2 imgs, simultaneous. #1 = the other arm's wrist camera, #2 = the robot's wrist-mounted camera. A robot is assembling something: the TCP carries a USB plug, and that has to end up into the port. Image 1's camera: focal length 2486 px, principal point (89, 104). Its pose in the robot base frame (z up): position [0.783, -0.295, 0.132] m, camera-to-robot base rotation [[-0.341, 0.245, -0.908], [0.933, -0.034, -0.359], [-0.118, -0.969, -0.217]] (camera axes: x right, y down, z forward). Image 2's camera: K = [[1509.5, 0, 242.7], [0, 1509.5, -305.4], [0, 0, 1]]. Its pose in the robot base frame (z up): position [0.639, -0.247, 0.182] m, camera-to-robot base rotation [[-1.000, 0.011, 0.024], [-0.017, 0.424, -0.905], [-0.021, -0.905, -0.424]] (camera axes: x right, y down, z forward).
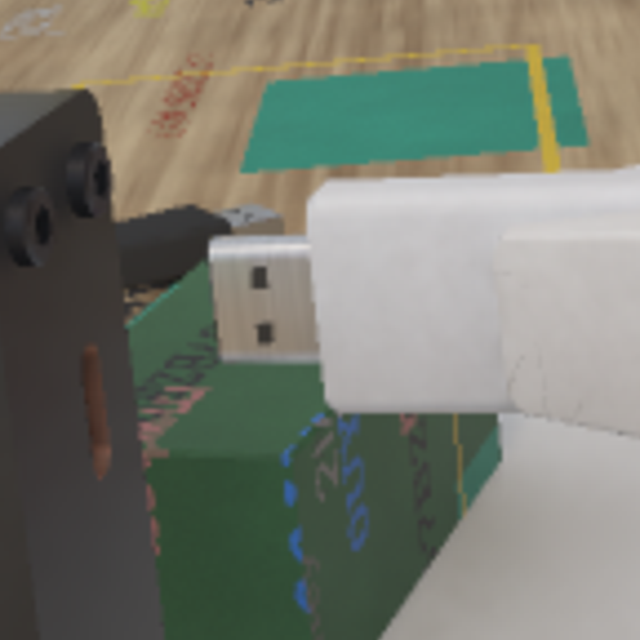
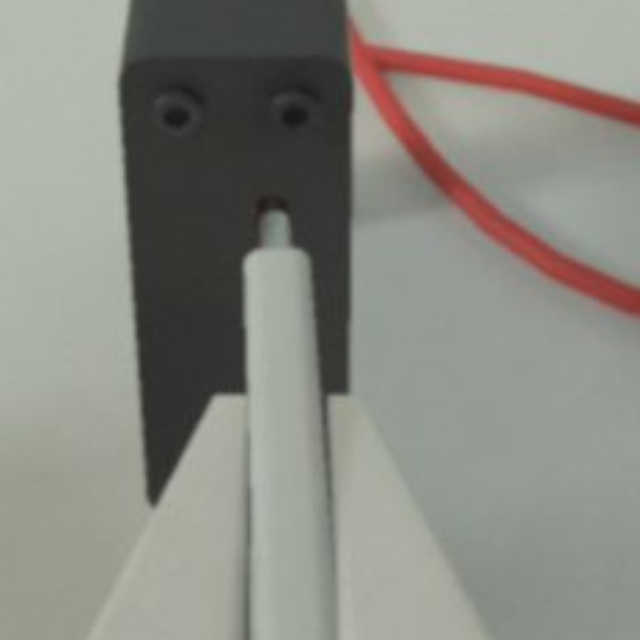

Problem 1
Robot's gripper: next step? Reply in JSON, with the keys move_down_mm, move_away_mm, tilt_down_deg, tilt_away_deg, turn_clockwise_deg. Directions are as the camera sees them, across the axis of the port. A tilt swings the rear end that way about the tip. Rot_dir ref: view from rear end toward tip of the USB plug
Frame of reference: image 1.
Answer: {"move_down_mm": 7.1, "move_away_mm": 2.3, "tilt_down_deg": 1, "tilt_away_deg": -2, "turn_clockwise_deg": 0}
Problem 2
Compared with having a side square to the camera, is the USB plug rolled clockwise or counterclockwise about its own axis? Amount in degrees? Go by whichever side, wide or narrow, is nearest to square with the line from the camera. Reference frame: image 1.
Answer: 18.0° counterclockwise
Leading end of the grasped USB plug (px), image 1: (216, 300)
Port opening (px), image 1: (96, 410)
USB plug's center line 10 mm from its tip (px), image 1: (370, 296)
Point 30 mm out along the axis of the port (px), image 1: (555, 415)
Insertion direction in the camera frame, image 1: [-0.93, 0.03, 0.36]
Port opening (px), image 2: (272, 232)
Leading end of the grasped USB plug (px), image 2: (274, 246)
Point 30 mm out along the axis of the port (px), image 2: (273, 530)
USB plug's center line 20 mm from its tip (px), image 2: (284, 449)
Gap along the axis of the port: 9.0 mm
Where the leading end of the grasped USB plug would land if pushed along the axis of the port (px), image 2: (274, 171)
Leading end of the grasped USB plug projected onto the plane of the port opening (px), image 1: (83, 301)
